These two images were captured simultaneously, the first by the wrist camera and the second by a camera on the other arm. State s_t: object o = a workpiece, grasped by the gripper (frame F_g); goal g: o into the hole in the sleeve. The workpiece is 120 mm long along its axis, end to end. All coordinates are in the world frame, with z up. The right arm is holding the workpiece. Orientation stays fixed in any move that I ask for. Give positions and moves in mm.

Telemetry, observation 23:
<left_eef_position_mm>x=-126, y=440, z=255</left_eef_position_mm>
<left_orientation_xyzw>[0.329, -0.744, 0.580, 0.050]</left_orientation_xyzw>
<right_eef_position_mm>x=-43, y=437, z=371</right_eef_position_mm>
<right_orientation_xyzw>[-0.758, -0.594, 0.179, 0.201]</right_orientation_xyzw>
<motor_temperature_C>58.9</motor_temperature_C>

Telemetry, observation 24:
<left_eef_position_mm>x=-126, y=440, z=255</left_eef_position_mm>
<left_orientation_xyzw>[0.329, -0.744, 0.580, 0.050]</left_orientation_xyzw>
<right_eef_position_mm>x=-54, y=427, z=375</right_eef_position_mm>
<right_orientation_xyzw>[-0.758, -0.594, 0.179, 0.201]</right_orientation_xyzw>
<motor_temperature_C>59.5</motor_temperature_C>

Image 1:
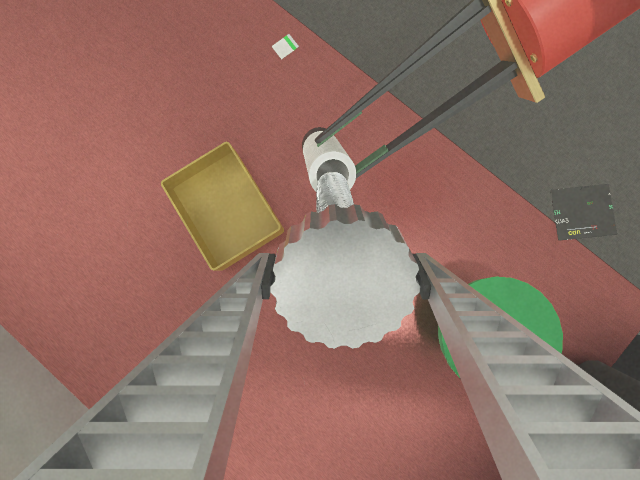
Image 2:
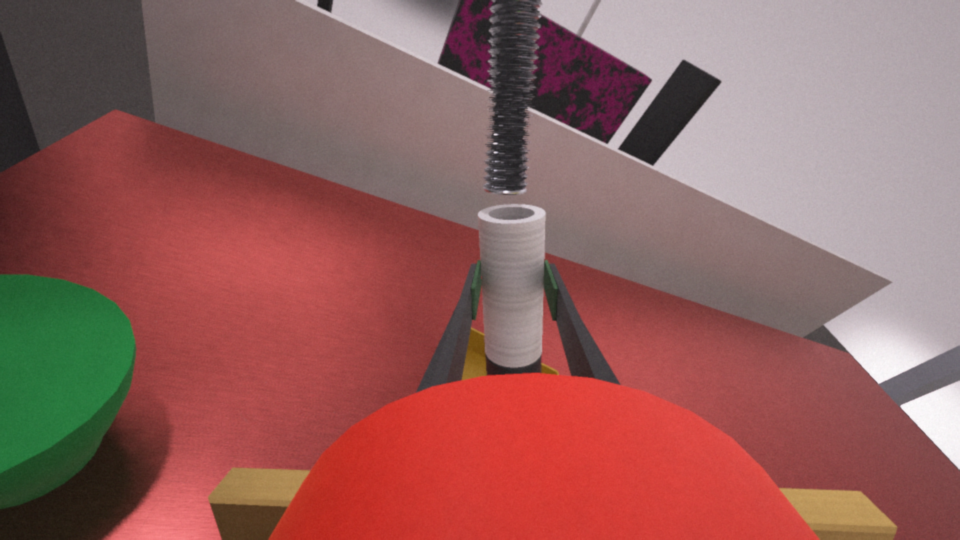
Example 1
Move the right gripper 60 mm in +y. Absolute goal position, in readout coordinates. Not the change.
x=-54, y=487, z=375
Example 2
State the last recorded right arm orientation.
[-0.758, -0.594, 0.179, 0.201]
